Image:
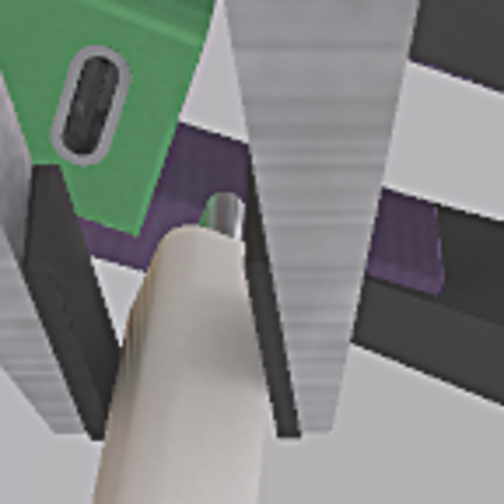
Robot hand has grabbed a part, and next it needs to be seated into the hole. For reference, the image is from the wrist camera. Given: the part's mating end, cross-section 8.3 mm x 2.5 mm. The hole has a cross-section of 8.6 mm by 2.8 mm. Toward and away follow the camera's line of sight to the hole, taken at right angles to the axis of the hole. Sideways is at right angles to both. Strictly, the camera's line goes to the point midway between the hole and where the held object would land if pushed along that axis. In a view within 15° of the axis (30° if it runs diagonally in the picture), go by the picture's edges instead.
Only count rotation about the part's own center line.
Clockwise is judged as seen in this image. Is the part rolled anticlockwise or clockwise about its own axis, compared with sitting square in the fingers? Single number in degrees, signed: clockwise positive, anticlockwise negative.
26
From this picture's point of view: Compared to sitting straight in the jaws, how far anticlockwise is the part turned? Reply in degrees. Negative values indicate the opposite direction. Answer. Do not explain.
-26
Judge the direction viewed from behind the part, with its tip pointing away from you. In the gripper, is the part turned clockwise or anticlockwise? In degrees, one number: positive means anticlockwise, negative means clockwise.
-26
